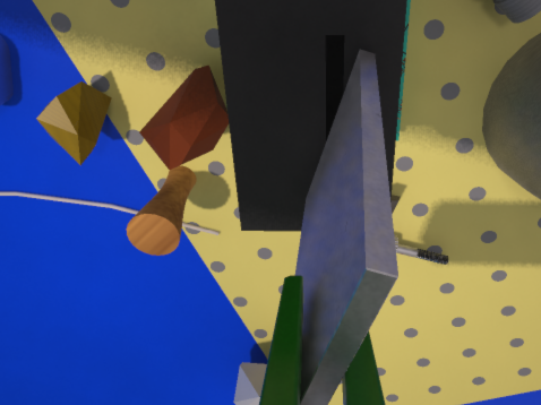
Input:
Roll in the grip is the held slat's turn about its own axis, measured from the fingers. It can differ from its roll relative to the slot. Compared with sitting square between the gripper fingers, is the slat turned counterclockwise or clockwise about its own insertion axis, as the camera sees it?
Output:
Clockwise

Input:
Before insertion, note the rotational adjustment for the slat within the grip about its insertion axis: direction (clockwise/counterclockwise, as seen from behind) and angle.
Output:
Counterclockwise, 17°

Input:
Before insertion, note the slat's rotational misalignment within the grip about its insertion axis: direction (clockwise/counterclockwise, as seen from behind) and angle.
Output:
Clockwise, 17°

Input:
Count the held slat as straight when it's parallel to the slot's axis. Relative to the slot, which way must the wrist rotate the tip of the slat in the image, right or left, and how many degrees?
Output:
Left, 2 degrees

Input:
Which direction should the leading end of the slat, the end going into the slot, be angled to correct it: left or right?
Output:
left

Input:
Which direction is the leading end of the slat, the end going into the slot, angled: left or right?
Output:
right

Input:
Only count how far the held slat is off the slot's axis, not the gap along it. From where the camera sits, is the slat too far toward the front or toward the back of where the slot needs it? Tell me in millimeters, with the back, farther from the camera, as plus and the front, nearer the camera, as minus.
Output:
+2.2 mm

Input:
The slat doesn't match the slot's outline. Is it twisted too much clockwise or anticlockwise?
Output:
clockwise

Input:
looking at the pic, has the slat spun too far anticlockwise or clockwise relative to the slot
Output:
clockwise

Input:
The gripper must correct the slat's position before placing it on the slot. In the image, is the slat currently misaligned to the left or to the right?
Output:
To the right

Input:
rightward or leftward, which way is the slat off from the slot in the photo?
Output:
rightward

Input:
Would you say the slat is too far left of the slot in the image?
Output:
No
